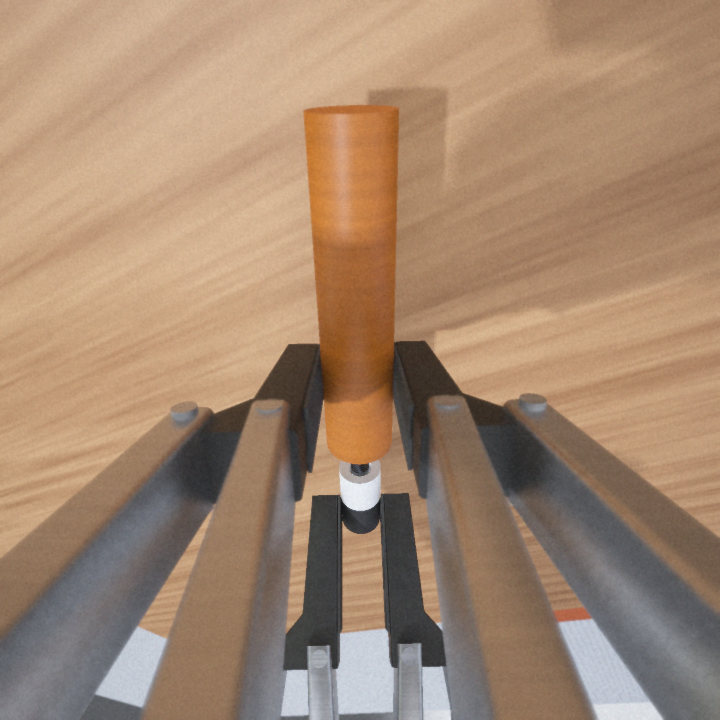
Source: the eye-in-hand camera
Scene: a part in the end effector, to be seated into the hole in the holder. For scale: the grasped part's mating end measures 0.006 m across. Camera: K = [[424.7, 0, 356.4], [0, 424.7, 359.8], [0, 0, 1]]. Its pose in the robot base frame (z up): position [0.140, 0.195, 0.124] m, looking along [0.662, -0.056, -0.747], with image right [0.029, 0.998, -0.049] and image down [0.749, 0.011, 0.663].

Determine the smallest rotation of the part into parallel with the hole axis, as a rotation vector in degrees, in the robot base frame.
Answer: [0, 0, 0]

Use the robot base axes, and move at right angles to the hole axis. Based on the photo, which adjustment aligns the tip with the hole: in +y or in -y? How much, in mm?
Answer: 0.3 mm -y

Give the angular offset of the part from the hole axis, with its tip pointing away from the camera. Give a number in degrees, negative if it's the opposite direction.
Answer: 0.0

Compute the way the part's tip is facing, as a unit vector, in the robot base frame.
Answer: [0.99, 0.00, 0.11]

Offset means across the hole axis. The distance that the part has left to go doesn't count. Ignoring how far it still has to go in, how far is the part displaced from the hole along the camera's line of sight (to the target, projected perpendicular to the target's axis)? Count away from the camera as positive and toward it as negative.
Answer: -3.7 mm

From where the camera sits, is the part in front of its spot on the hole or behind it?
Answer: in front

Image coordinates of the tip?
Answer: [359, 467]

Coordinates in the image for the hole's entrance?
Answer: [359, 466]

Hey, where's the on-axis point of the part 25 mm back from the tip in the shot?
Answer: [358, 410]

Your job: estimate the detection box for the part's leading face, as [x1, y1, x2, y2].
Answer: [351, 460, 368, 474]

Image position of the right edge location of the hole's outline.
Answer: [370, 466]

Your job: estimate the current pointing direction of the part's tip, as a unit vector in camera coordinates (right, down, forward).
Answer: [0.02, 0.82, 0.57]

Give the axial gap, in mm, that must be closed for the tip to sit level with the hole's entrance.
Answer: 3.9 mm

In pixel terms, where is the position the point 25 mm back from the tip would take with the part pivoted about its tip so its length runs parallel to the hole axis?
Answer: [358, 410]

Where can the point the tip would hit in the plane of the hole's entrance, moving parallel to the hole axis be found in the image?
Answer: [360, 475]
